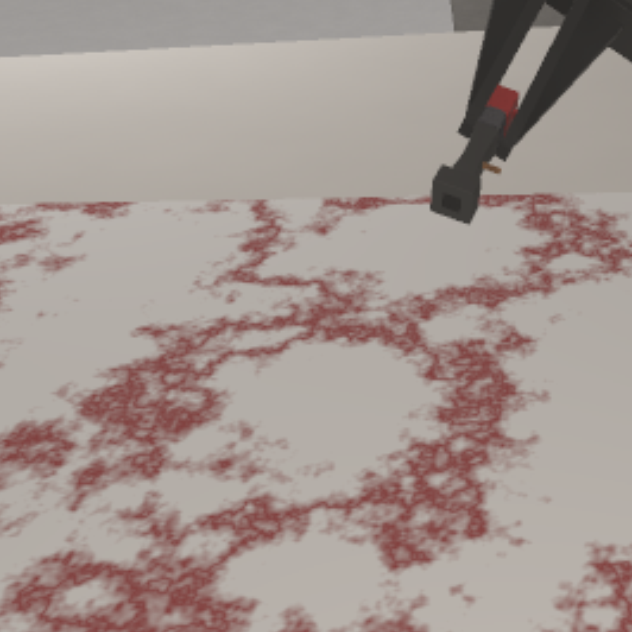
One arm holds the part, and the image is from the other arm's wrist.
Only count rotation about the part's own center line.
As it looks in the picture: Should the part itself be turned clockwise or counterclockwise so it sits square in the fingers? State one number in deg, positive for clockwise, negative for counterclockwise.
15
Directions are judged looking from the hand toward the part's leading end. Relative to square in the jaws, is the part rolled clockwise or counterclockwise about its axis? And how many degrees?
15° clockwise
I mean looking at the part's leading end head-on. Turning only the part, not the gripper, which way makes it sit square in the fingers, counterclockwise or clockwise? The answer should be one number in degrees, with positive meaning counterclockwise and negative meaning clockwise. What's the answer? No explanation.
-15
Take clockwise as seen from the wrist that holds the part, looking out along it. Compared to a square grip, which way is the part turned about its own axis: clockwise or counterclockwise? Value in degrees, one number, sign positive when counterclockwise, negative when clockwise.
-15
